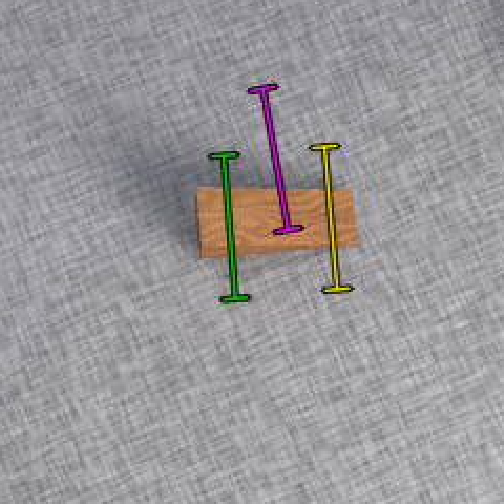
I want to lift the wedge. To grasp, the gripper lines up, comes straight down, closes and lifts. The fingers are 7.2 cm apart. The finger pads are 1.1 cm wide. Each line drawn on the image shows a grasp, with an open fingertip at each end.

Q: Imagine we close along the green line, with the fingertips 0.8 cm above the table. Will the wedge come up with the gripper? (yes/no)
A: yes
